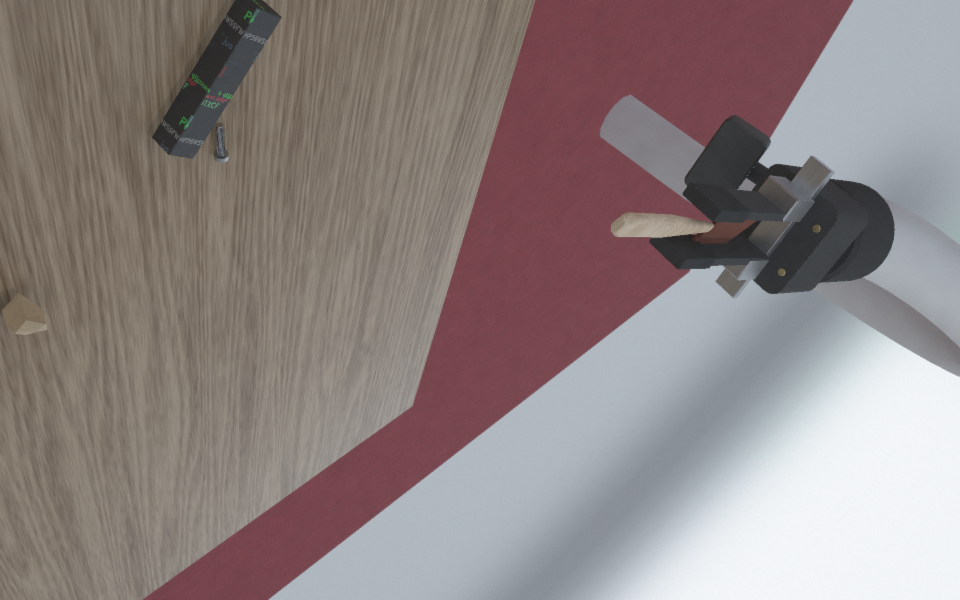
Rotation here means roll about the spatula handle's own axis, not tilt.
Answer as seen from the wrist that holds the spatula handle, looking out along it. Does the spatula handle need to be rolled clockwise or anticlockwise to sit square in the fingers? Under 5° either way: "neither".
clockwise
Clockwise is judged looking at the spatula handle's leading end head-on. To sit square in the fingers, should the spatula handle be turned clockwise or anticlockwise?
anticlockwise
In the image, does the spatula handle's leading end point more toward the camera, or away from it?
toward
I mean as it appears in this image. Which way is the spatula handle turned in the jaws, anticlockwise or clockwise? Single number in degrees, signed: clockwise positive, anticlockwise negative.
16.9
